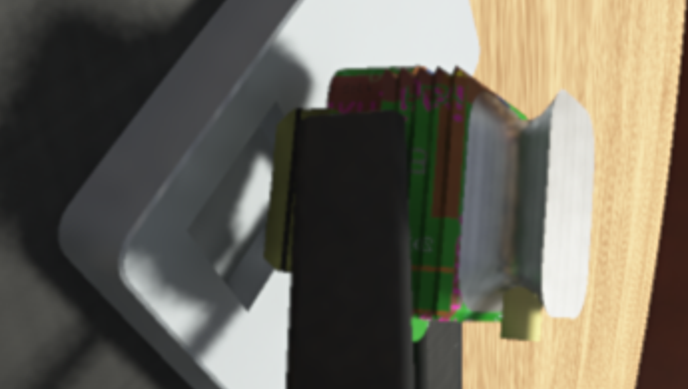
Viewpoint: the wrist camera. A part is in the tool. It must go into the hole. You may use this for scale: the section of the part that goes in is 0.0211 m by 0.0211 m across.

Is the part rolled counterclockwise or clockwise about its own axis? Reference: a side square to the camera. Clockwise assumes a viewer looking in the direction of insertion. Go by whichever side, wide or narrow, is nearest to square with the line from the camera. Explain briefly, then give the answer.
Across its leading end, its midline runs from [297, 262] to [309, 137]
Square to the camera, that would run from [301, 262] to [306, 136]
So it's rolled about 7° clockwise
Answer: clockwise
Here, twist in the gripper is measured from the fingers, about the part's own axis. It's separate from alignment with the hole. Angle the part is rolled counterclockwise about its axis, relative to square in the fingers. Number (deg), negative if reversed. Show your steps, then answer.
Across its leading end, its midline runs from [297, 262] to [309, 137]
Square in the fingers, that would run from [283, 252] to [323, 149]
So it's rolled about 27° counterclockwise
Answer: 27
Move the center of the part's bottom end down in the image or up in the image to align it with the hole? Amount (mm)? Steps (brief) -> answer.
Leading end at [303, 199], hole at [261, 210]
Gap along the axis ≈ 5.2 mm
Pushed straight in, it lands at [274, 189]
Its miss has a component of 23.9 px up in the image
Scale that way ≈ 7.07 px/mm
Offset = 23.9 / 7.07 = 3.4 mm
Answer: 3.4 mm down
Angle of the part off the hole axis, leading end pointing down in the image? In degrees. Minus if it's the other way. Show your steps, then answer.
Leading end at [303, 199]
30 mm back along its center line: [510, 206]
If it were straight, that would be at [500, 263]
The difference has a component of 57.7 px up in the image
At about 8.02 px/mm, that's 57.7 / 8.02 = 7.2 mm
Its tail end leans asin(7.2 / 30) = 14° that way, so its leading end points down in the image
Answer: 14
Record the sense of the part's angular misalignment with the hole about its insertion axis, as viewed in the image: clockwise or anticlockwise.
anticlockwise
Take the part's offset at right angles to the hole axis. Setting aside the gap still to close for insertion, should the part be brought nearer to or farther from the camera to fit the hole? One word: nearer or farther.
nearer
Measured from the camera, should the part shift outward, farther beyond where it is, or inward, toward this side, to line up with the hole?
Inward
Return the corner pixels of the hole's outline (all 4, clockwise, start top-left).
[276, 100], [322, 193], [247, 313], [186, 230]
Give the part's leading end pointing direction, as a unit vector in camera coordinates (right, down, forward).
[-0.88, 0.00, 0.48]
